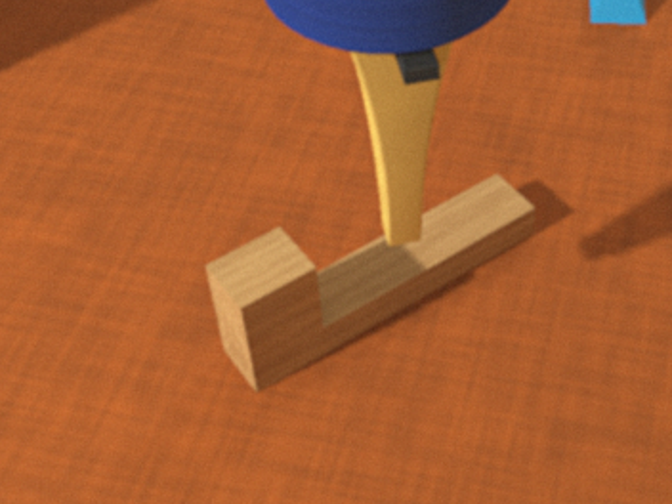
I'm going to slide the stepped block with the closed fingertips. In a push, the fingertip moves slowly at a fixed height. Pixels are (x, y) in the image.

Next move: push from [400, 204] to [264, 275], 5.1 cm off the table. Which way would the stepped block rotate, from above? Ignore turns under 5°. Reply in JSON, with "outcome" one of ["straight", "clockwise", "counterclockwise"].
{"outcome": "straight"}
